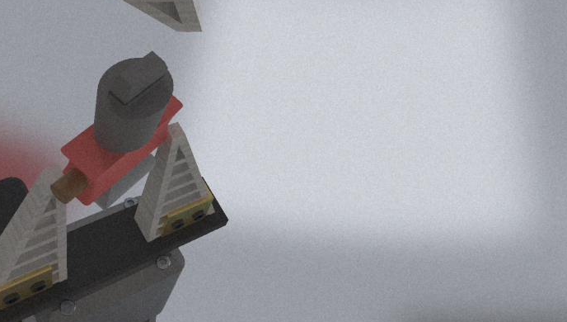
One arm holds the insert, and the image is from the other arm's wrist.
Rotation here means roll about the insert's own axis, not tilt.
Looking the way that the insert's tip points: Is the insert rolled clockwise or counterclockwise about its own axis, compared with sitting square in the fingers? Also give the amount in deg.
Clockwise, 20°
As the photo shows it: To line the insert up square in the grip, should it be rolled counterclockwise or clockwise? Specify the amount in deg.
Clockwise, 20°
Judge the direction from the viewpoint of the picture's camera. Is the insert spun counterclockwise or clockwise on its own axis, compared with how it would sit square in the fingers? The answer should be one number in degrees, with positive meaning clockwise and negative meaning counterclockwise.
-20
